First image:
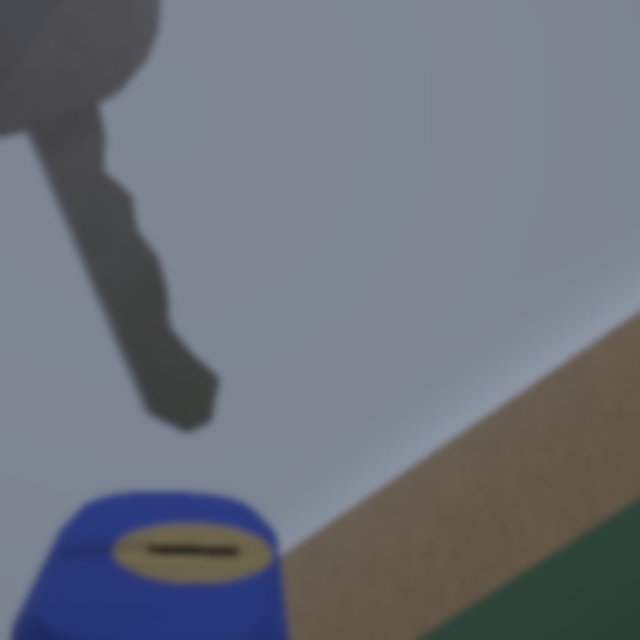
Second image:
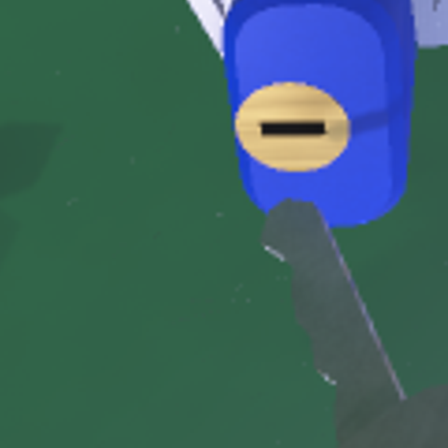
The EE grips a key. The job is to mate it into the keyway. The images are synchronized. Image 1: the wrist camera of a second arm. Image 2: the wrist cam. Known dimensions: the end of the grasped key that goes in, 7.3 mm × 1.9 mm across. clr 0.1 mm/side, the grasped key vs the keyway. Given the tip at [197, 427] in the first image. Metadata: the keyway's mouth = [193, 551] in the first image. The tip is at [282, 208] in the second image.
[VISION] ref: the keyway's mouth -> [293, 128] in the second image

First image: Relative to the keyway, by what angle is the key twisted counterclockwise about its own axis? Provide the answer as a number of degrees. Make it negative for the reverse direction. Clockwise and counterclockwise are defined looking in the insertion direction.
25
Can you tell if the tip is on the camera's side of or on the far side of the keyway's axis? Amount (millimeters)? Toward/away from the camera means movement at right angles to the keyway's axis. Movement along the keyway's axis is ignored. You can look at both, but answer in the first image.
3.6 mm to the far side
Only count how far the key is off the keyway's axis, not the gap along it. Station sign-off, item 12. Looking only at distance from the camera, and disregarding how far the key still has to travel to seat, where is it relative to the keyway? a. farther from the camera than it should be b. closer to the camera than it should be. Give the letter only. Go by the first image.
a
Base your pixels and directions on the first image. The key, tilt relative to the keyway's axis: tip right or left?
right
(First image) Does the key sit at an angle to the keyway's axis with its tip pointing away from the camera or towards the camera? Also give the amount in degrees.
3° towards
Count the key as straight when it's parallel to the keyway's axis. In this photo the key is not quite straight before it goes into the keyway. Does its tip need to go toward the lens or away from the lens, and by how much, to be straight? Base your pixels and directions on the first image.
Away from the lens, 3°
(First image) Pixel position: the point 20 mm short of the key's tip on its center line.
[107, 217]
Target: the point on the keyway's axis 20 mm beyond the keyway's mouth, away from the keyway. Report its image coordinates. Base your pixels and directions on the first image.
[193, 309]
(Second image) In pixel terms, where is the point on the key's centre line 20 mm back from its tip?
[339, 347]
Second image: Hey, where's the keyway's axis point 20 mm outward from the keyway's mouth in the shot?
[265, 258]
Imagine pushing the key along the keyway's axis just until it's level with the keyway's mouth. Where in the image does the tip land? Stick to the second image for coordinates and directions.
[293, 151]
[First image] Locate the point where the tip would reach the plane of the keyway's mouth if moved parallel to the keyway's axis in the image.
[197, 535]
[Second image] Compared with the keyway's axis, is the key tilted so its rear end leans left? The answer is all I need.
no
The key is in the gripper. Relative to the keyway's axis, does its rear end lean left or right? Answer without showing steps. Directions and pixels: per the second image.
right
